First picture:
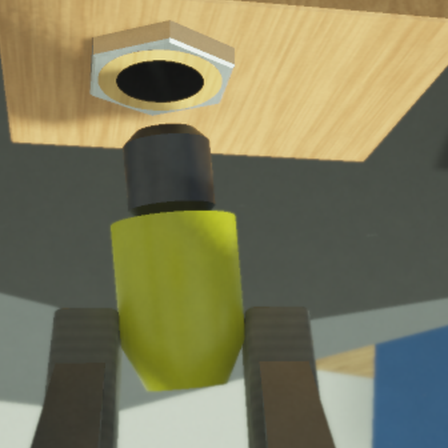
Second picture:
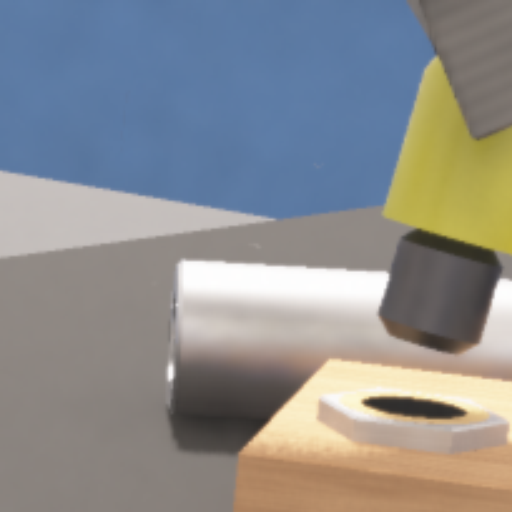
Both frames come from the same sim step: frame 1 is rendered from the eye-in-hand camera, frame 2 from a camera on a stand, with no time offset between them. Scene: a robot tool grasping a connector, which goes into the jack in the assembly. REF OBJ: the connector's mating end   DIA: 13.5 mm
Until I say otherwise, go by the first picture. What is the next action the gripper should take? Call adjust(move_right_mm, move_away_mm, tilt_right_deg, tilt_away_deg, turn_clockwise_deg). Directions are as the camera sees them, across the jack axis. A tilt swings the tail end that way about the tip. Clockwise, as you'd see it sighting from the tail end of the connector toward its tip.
adjust(-0.7, -0.3, -5, -10, 0)
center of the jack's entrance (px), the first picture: (160, 82)
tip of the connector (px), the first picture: (165, 131)
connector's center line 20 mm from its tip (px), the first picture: (176, 260)
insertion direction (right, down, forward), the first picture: [-0.01, -0.98, 0.18]
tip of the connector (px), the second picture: (424, 344)
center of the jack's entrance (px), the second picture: (414, 407)
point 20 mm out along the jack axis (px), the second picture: (432, 250)
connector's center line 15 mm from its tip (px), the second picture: (458, 229)
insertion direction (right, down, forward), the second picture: [-0.09, 0.96, 0.27]
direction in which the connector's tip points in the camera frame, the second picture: [-0.27, 0.94, 0.19]
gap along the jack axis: 8 mm
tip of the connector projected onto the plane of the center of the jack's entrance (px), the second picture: (416, 406)
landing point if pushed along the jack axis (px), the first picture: (164, 83)
